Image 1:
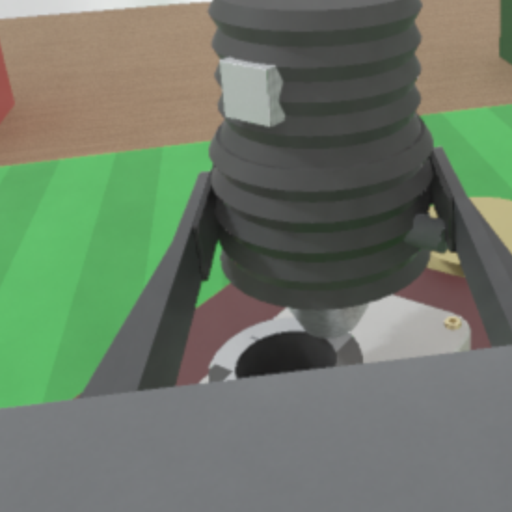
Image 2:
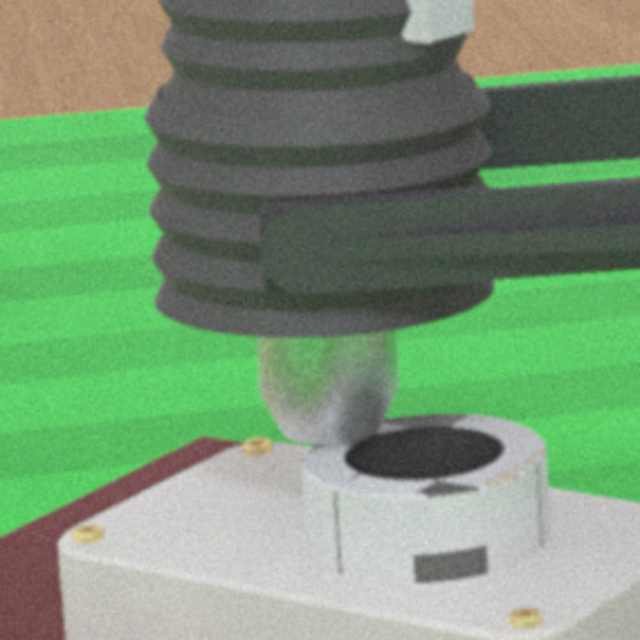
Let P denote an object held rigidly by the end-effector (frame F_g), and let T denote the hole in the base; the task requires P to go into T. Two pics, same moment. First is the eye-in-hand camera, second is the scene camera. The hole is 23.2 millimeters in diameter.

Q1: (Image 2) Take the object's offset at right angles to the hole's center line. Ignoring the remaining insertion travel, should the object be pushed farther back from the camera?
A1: No.
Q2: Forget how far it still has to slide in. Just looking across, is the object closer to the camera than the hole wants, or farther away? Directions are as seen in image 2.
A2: farther away
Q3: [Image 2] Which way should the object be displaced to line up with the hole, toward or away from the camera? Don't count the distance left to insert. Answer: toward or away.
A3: toward
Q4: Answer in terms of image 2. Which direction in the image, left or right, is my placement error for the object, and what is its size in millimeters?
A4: Left, 13 mm
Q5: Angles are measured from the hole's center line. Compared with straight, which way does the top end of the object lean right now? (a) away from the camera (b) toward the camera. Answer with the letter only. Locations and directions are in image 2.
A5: a
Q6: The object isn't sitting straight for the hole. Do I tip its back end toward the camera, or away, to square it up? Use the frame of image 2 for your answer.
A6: Toward
